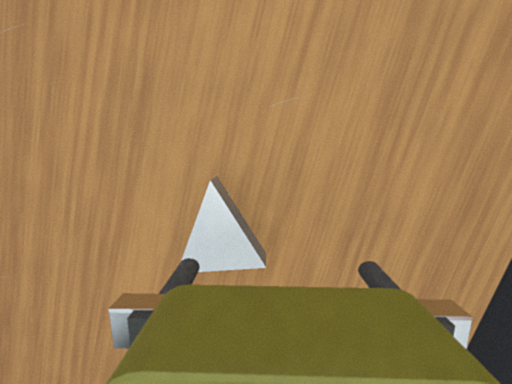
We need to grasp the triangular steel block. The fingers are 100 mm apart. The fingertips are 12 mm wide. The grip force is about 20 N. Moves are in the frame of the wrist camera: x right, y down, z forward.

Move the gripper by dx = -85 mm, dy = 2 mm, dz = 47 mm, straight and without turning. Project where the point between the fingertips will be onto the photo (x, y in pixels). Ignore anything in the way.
(170, 252)

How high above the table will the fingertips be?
15 mm

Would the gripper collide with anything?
Yes
